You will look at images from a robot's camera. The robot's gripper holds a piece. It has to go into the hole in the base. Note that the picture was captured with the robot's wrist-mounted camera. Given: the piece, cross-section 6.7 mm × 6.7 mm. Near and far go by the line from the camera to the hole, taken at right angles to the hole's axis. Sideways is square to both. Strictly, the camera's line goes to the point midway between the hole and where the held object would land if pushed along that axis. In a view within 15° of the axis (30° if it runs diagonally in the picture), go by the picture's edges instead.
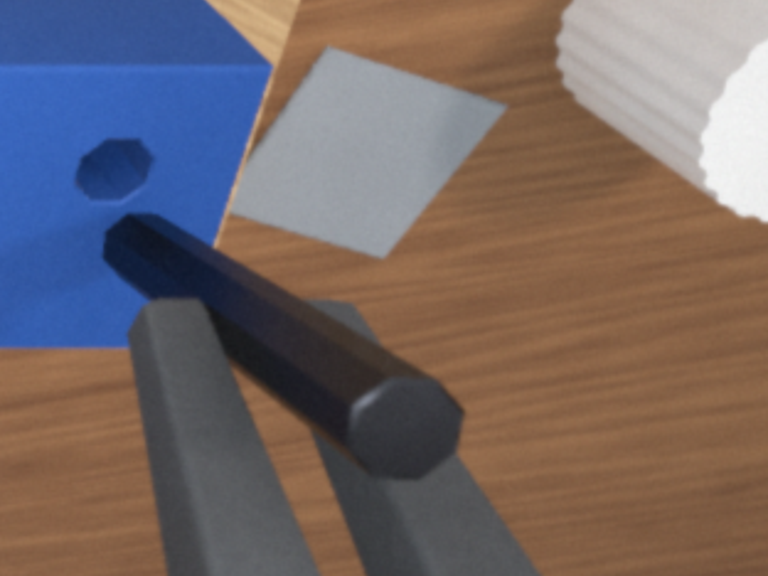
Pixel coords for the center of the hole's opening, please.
x=114, y=172

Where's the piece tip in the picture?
x=137, y=245

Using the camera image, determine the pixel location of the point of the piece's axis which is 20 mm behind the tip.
x=217, y=300

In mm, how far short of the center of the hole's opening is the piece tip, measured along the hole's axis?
2 mm

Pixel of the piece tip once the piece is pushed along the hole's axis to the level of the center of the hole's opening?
x=128, y=231

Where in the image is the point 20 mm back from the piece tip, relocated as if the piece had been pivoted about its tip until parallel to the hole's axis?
x=220, y=373

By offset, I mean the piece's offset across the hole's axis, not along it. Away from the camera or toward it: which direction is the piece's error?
Away from the camera.

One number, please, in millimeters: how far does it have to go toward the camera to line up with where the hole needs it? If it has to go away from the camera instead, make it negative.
+7 mm

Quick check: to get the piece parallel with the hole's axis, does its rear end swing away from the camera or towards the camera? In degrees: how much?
Away, 19°

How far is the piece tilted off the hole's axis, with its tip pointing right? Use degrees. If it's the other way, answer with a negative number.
-9
